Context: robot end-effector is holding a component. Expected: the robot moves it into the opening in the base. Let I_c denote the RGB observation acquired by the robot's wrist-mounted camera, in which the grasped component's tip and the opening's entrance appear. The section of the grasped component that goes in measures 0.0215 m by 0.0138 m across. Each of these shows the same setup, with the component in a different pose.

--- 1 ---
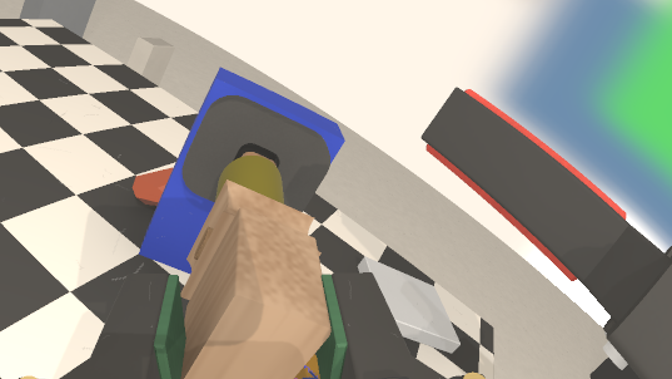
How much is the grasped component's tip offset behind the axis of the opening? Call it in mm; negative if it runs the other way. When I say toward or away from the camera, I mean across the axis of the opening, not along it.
-0.3
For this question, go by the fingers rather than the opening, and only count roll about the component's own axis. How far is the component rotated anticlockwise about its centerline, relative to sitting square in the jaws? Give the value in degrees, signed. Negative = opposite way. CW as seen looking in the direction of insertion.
-26.0
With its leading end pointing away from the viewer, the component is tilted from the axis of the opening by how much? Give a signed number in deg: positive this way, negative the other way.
0.0

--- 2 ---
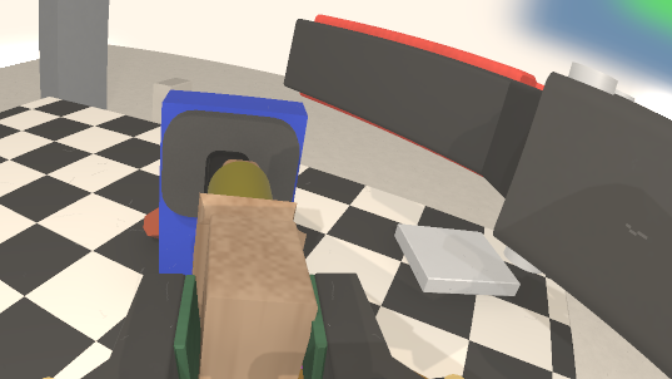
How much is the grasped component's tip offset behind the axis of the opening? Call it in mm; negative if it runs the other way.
0.4
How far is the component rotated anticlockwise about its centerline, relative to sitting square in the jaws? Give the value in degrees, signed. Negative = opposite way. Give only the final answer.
-7.8
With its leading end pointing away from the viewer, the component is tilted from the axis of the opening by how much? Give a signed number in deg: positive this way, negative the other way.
0.8

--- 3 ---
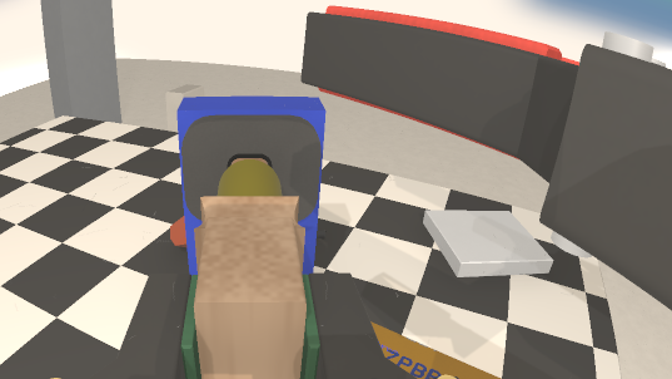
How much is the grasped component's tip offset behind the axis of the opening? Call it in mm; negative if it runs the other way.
0.0
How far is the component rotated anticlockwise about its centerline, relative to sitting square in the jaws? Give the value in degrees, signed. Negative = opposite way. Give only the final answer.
0.0
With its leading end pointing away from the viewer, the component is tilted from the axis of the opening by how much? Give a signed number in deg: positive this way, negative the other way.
0.0

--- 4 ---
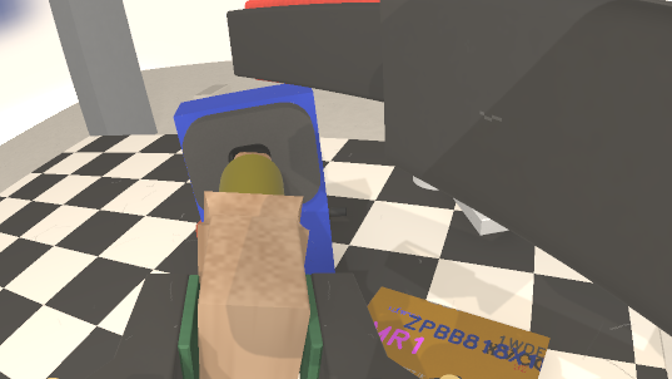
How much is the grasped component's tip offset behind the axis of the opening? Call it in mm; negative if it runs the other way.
-2.2
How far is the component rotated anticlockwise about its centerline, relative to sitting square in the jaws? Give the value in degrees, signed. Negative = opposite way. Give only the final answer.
-3.3
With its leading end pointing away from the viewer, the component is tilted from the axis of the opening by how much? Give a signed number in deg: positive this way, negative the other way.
-0.8

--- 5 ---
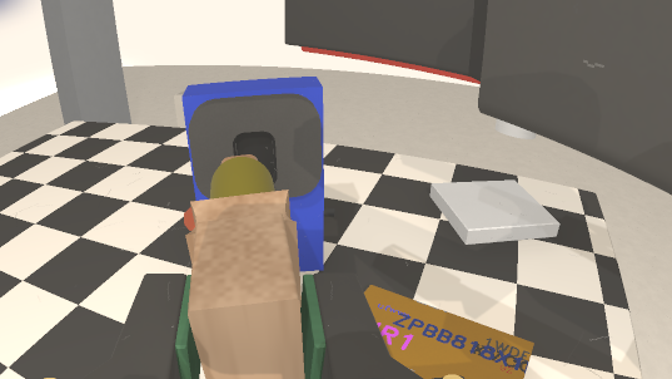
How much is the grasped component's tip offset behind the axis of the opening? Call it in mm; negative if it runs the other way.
3.2
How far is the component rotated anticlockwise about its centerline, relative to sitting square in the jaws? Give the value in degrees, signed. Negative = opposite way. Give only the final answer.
6.4
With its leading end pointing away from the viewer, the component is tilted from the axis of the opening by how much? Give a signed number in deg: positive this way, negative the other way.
-0.9

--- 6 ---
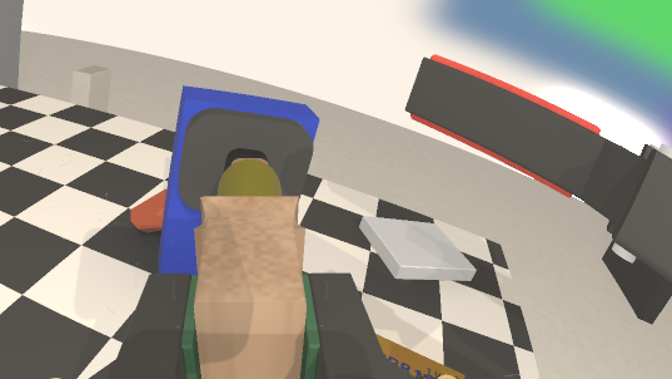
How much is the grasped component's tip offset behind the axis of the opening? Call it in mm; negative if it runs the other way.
-2.2
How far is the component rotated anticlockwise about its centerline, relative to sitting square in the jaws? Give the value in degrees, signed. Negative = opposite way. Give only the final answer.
0.0
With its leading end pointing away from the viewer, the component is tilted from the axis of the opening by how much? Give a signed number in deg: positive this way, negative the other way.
5.1
